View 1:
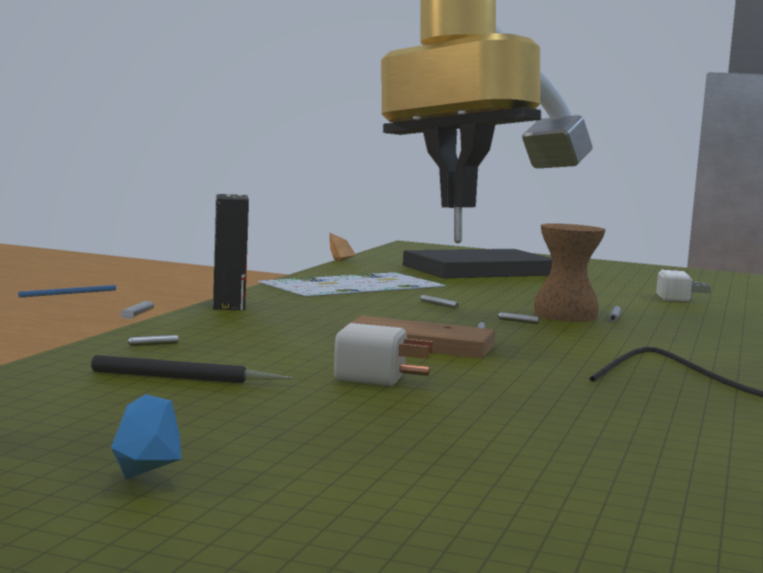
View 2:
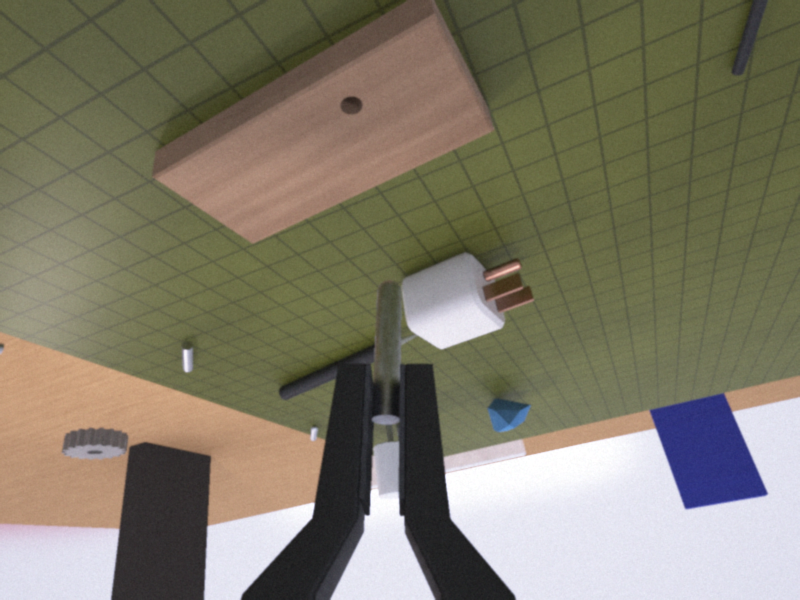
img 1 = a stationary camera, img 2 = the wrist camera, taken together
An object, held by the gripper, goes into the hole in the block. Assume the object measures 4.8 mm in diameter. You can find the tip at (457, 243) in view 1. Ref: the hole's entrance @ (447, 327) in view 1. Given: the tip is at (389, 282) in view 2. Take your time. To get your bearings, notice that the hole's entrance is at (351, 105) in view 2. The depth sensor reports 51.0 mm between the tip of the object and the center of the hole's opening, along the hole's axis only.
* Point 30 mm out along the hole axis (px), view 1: (450, 277)
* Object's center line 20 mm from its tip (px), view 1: (457, 209)
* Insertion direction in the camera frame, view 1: [-0.05, 0.98, 0.17]
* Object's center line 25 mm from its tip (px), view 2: (386, 402)
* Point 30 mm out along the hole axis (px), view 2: (362, 201)
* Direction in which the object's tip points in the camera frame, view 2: [0.00, -0.85, 0.53]
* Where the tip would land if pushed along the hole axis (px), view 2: (365, 103)
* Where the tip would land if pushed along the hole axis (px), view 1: (452, 328)

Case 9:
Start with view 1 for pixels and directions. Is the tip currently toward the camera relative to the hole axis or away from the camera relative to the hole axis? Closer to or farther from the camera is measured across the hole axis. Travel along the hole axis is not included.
Toward

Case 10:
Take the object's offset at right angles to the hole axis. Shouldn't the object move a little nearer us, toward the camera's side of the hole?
No

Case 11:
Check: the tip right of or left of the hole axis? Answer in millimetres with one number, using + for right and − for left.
2.8

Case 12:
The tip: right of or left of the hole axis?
Right

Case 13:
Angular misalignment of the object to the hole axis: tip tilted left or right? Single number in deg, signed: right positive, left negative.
4

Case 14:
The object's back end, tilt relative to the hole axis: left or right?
Left

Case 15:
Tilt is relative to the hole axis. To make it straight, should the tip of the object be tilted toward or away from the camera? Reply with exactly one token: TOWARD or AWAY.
AWAY

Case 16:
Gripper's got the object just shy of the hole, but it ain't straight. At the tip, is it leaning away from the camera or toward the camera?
Toward

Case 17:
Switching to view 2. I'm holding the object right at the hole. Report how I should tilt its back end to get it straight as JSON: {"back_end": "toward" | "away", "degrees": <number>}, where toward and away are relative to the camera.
{"back_end": "away", "degrees": 4}

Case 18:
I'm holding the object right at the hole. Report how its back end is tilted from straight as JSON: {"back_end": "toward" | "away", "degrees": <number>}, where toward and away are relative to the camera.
{"back_end": "toward", "degrees": 4}
